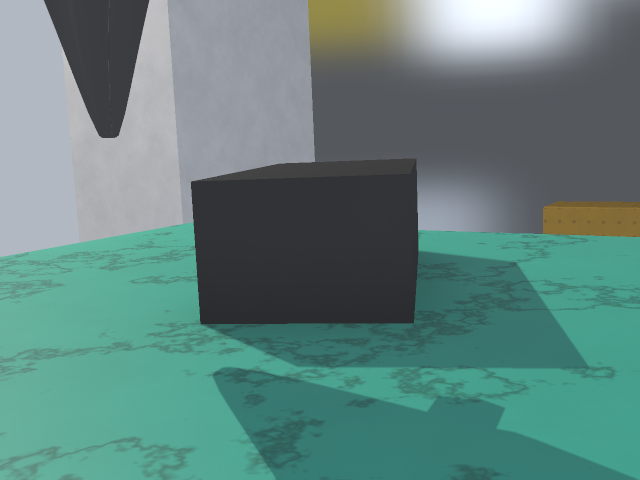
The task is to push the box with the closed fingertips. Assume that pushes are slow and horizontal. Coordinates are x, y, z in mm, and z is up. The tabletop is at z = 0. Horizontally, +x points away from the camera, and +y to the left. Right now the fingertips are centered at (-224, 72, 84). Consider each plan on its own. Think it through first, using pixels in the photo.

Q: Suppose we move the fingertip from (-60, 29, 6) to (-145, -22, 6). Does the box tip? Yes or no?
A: Center of mass: (330, 224)
Path: (248, 247) to (321, 266)
The push is 6 mm up, and the edge of the base is 55 mm past the center of mass.
Tipping takes table friction over about 9.2, and most tables have less.
Answer: No

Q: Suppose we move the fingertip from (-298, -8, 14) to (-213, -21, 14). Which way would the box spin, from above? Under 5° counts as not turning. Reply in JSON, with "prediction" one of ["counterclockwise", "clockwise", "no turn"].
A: Center of mass: (330, 224)
Path: (283, 320) to (318, 275)
Looking along the push, its line passes 1 mm right of the center of mass.
That leaves almost no lever to turn it.
Answer: {"prediction": "no turn"}

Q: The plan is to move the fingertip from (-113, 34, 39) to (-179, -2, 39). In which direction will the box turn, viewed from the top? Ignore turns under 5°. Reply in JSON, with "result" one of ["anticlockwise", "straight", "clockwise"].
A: Center of mass: (330, 224)
Path: (229, 208) to (281, 217)
Looking along the push, its line passes 34 mm right of the center of mass.
Pushing on the right turns it counterclockwise.
Answer: {"result": "anticlockwise"}

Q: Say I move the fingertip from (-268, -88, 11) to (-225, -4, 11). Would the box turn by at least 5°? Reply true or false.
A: Center of mass: (330, 224)
Path: (482, 301) to (283, 287)
Looking along the push, its line passes 72 mm left of the center of mass.
Pushing on the left turns it clockwise.
Answer: true

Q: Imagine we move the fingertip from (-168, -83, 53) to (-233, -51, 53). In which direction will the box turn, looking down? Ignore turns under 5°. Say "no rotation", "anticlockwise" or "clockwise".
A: Center of mass: (330, 224)
Path: (431, 182) to (381, 194)
Looking along the push, its line passes 55 mm left of the center of mass.
Pushing on the left turns it clockwise.
Answer: clockwise
